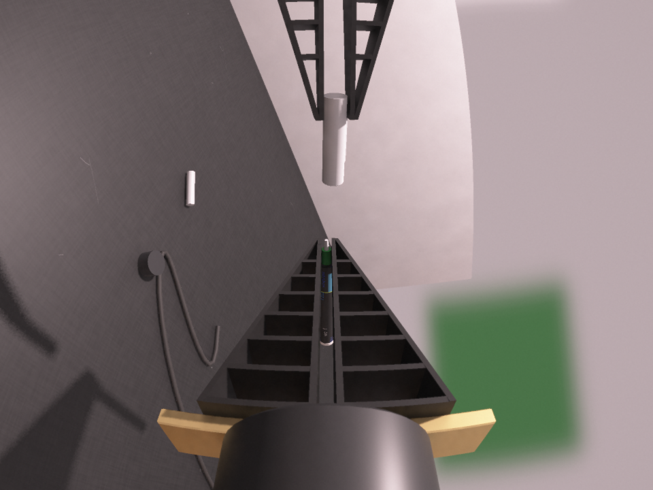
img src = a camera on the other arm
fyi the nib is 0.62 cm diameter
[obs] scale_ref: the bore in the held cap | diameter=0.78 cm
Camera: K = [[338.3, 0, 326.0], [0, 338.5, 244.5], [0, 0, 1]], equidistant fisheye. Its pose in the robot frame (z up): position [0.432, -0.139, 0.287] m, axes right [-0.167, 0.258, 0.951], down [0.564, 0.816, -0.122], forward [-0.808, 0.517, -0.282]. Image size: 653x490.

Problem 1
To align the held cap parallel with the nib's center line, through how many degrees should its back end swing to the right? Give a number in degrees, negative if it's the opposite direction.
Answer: -1
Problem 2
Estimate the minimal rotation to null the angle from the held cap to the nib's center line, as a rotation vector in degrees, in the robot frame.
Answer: [2, -2, -6]
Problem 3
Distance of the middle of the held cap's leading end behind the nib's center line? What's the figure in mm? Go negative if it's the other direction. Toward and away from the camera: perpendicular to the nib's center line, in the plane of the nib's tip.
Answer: 1.9
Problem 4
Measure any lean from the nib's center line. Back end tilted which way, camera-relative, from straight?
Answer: Toward the camera.
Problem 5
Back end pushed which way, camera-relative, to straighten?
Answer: Away from the camera.
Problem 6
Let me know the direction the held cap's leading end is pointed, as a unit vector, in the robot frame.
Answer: [-0.09, 0.95, -0.29]
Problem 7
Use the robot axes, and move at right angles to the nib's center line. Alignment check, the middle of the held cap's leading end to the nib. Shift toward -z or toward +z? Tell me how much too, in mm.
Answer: -z, 2.8 mm
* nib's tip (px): (326, 240)
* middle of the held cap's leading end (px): (332, 181)
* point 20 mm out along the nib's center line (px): (326, 208)
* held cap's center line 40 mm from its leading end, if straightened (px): (333, 105)
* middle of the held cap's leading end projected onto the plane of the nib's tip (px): (332, 238)
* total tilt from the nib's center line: 6 degrees
